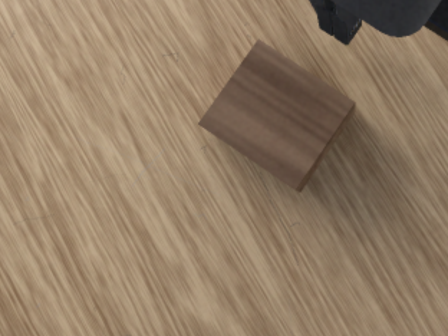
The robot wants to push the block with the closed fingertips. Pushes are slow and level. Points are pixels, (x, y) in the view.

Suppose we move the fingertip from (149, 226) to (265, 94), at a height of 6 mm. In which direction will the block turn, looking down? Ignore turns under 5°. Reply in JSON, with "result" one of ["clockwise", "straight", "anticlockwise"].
{"result": "clockwise"}
